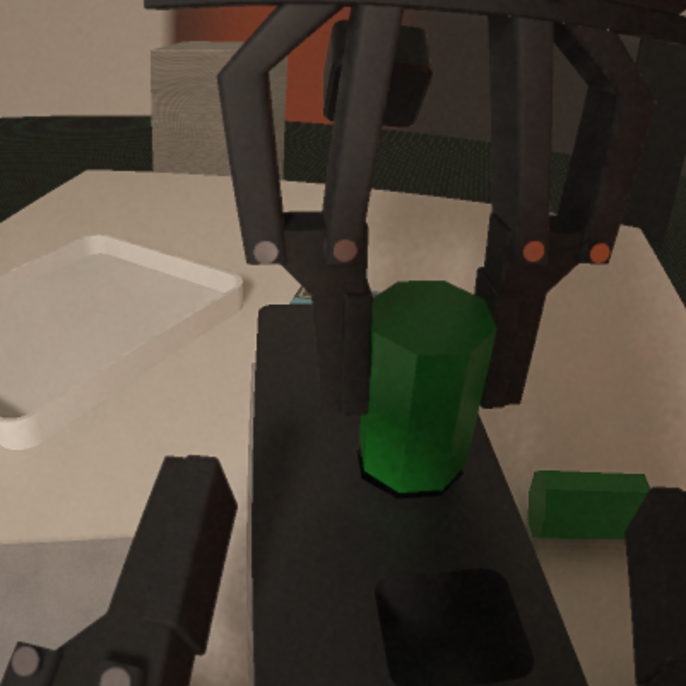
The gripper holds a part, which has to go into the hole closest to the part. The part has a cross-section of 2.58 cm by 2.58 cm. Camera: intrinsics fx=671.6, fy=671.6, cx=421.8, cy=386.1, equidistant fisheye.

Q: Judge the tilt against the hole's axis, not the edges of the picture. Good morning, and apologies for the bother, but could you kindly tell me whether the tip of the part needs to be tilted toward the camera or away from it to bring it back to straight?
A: Toward
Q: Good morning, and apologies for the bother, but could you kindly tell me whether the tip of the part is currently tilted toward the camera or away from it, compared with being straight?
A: Away
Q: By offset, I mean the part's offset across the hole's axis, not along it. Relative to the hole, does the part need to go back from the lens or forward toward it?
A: Back from the lens, 1.0 mm.
